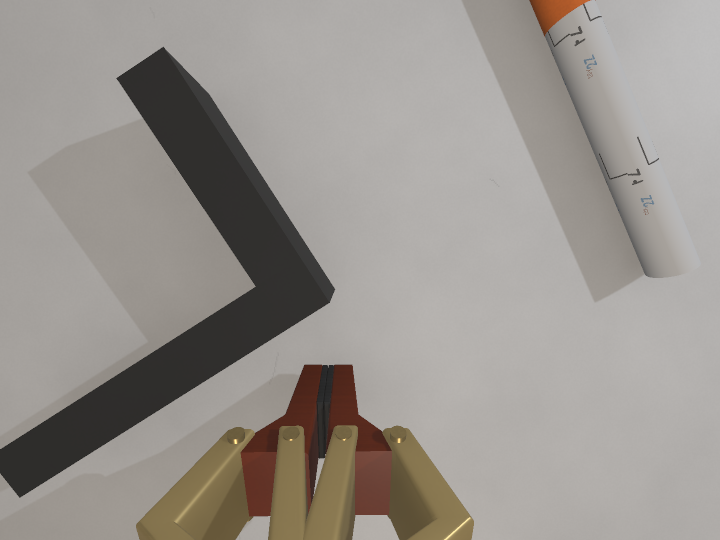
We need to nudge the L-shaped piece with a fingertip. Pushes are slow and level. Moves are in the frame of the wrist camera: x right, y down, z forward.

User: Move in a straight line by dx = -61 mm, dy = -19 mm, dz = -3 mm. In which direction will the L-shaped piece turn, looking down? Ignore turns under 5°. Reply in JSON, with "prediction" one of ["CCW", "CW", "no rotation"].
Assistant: {"prediction": "CW"}

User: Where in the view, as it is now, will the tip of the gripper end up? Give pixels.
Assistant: (172, 343)

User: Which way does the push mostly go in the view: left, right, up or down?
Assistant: left

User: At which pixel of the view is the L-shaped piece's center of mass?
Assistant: (199, 296)
